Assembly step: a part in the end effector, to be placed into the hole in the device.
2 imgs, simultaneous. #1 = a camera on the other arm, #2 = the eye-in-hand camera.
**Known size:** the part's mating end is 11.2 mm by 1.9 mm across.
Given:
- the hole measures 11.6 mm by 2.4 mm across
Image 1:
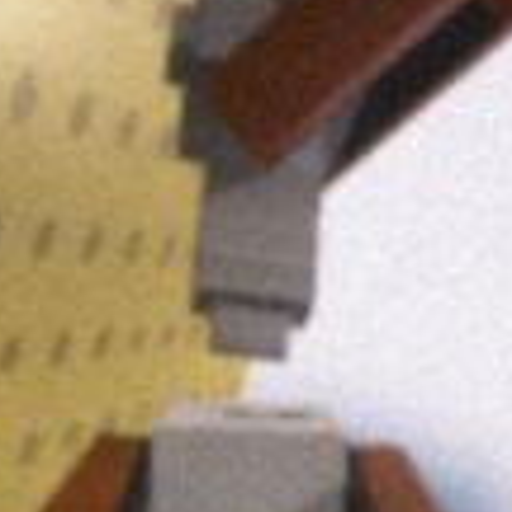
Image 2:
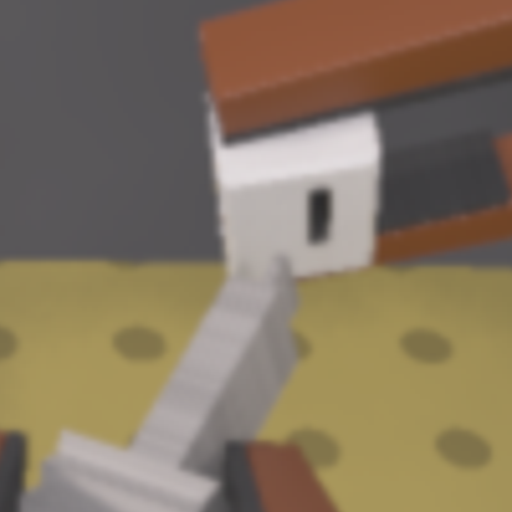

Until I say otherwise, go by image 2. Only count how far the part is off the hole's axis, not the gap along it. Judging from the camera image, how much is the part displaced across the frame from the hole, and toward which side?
5.3 mm toward the left
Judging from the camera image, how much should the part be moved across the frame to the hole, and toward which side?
5.3 mm toward the right
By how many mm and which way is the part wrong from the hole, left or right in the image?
5.3 mm left
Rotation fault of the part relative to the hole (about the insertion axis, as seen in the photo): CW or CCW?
CCW
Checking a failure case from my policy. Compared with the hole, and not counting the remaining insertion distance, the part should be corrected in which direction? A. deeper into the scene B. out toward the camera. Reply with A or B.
B
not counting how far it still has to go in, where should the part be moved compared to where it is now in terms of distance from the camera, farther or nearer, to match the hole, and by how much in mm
nearer, 2.4 mm
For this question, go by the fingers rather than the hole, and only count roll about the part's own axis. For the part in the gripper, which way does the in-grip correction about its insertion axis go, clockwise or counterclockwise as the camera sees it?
clockwise
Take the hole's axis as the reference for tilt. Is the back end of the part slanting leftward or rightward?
It slants leftward.
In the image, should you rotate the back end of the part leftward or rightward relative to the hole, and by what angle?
Rightward, 33°
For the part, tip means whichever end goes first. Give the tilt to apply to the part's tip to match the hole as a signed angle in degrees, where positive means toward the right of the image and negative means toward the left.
-33°
